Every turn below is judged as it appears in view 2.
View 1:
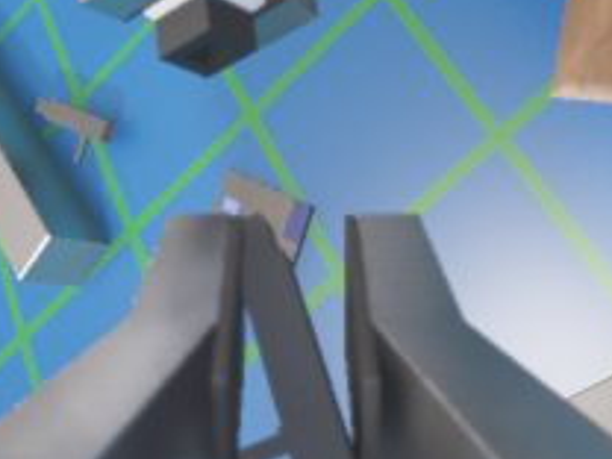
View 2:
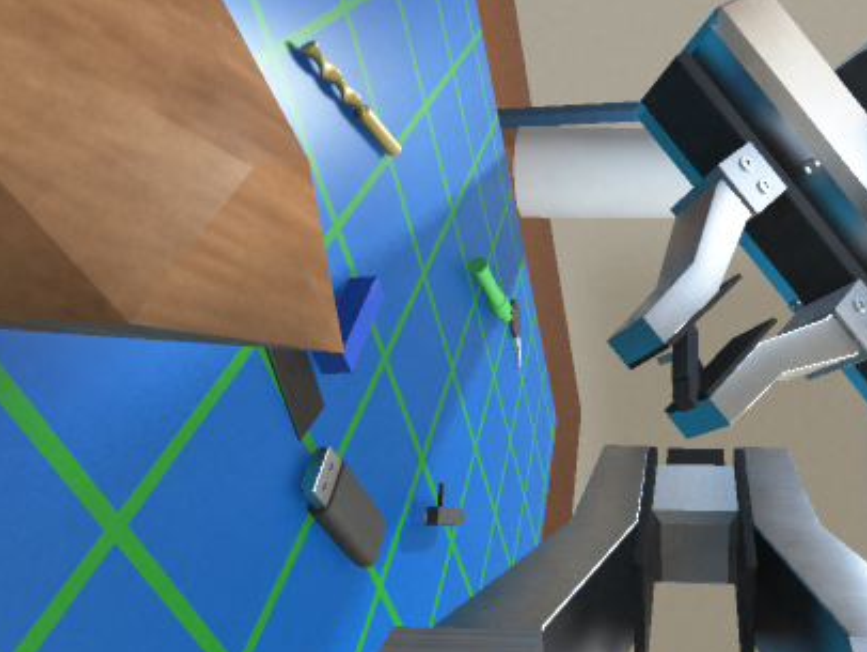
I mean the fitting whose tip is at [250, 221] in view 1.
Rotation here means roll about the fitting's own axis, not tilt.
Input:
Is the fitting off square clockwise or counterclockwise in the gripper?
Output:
Clockwise
